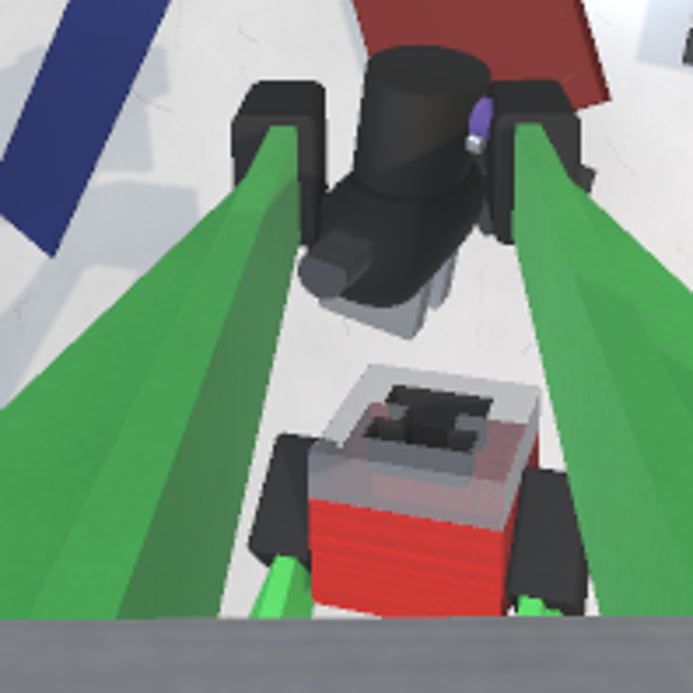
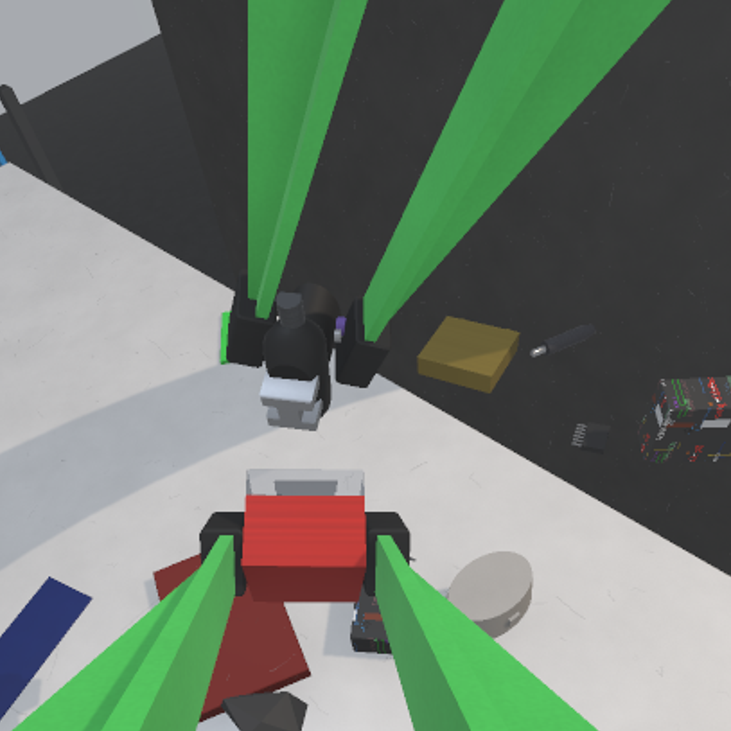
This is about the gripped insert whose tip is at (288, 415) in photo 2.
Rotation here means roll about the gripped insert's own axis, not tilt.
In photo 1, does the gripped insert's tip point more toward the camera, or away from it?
Away
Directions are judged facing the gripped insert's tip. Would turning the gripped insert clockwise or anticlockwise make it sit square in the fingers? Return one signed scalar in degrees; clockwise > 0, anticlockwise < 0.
23
